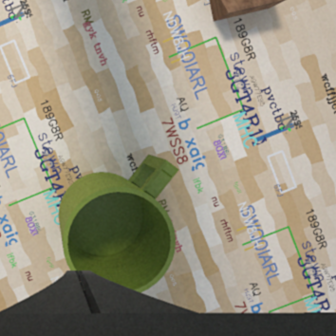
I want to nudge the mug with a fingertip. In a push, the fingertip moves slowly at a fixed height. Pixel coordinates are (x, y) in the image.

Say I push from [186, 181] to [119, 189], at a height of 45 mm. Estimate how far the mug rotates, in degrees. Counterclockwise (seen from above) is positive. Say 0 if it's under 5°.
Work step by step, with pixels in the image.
In the image, it goes mostly left.
The center of mass is at [112, 219].
The push's line passes above the center of mass.
Pushing left, above the center of mass, turns it counterclockwise.
Answer: 35
